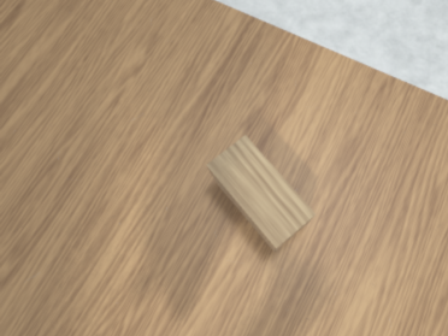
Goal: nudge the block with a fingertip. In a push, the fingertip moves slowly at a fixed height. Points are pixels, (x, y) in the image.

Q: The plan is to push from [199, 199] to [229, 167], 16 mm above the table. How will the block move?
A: It slides, and turns clockwise by about 30° (seen from above).
